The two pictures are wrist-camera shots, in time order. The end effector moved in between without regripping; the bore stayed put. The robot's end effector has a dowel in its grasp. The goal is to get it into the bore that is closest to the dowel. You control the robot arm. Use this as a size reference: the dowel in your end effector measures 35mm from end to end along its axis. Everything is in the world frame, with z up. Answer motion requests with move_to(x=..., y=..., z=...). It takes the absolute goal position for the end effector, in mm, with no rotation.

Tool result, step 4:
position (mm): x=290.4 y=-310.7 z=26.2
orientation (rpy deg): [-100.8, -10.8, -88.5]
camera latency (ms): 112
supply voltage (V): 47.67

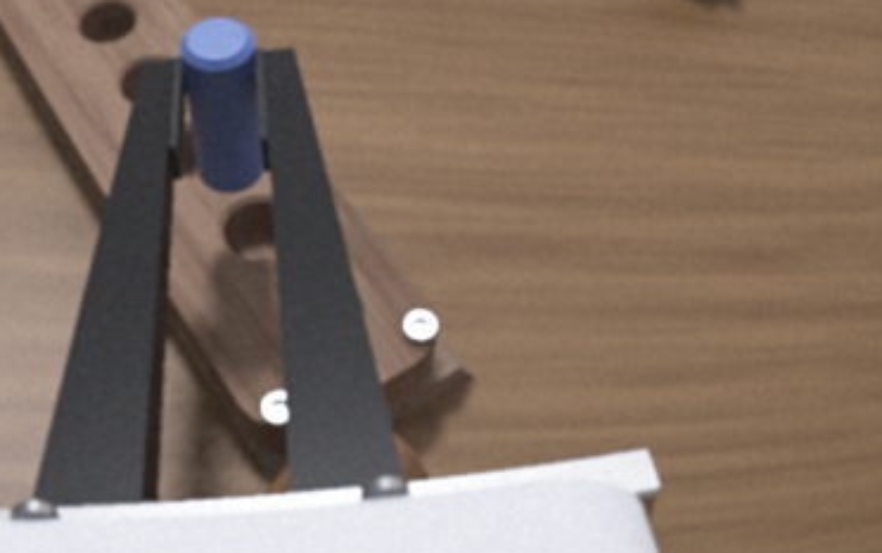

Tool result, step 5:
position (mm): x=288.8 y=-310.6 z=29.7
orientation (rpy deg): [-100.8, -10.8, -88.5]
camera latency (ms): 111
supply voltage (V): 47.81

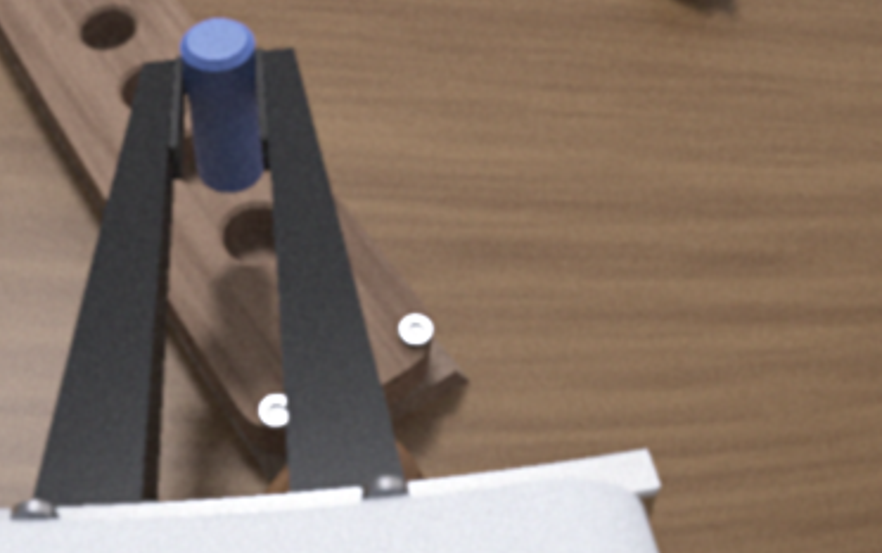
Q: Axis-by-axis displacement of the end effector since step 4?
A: x=-1.6 y=0.1 z=3.5
